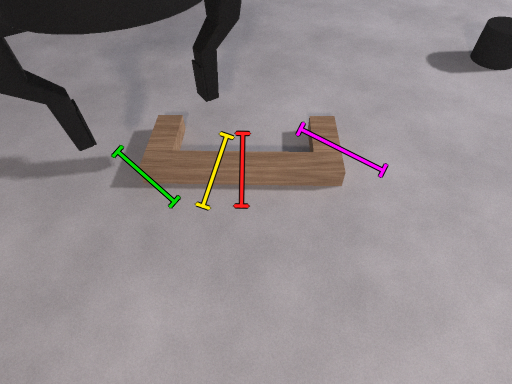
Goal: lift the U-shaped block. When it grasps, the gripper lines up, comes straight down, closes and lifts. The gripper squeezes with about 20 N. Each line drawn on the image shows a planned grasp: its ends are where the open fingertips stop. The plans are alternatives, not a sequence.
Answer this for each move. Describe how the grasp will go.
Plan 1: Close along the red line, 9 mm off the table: It's held firmly, and lifts cleanly.
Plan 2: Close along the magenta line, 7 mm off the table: It's held firmly, and lifts cleanly.
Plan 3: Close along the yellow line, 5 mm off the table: It's held firmly, and lifts cleanly.
